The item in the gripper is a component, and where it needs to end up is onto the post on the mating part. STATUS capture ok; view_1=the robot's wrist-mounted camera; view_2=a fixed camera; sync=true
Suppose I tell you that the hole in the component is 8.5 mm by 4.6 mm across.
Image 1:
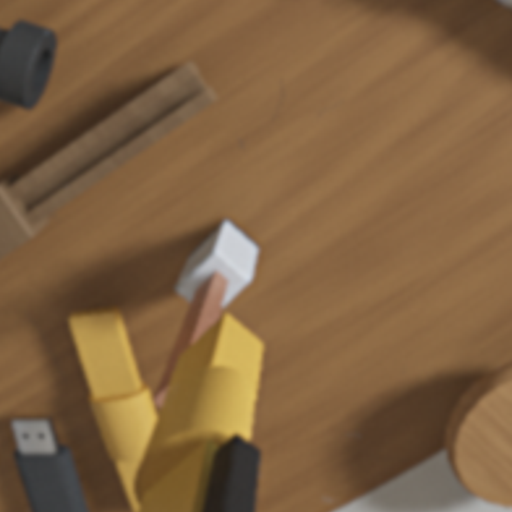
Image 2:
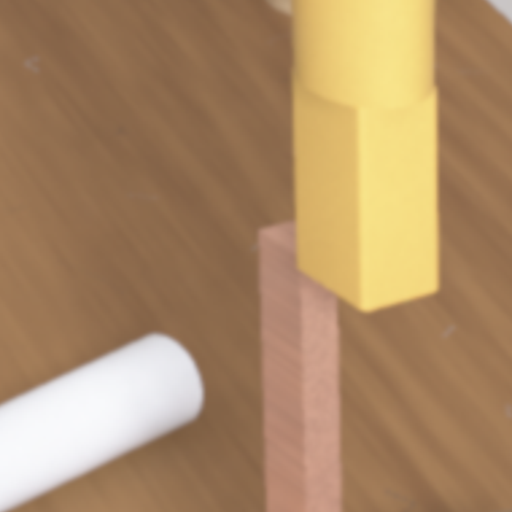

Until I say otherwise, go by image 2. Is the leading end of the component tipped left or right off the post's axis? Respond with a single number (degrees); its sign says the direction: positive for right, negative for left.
0.0
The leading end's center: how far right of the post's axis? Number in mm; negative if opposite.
7.2
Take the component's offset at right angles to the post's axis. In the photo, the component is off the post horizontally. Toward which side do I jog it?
The left side
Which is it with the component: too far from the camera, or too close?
Too close to the camera, 11.0 mm.
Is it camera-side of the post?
Yes.
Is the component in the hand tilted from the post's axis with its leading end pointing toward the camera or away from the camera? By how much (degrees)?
0.0 degrees
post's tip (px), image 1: (175, 395)
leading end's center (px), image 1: (220, 350)
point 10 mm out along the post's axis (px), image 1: (167, 419)
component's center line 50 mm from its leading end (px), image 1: (183, 500)
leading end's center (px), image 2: (367, 280)
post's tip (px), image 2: (297, 238)
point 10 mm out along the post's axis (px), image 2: (295, 152)
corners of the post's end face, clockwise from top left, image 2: (258, 230), (294, 220), (335, 247), (300, 257)
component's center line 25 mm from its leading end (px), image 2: (363, 58)
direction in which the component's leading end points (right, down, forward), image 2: [0.09, 0.91, 0.41]
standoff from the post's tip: 0.1 mm
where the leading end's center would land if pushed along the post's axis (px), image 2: (367, 281)
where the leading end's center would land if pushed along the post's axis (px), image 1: (220, 350)
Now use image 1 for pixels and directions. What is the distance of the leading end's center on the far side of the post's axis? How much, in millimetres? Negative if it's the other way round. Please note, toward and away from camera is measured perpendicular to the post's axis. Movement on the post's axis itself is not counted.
-11.9
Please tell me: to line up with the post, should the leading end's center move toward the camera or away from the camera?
away
